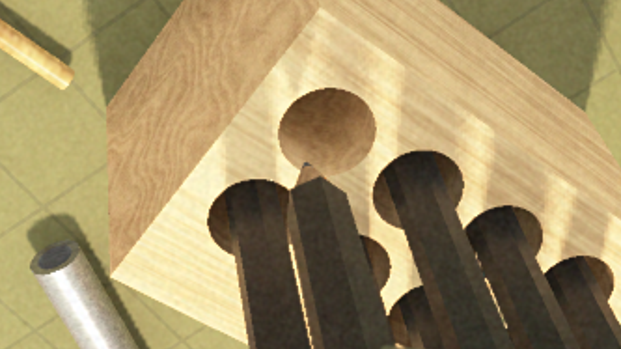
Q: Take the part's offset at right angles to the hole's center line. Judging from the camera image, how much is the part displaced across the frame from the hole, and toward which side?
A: 5.0 mm toward the left
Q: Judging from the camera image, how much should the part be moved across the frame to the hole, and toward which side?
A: 5.0 mm toward the right
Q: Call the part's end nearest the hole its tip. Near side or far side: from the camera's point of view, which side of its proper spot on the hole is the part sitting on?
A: Near side
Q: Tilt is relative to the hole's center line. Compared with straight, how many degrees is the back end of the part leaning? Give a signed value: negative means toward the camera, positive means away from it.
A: -8°
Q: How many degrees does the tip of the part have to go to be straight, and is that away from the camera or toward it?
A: 8°, toward the camera
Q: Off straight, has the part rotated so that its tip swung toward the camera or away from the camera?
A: Away from the camera
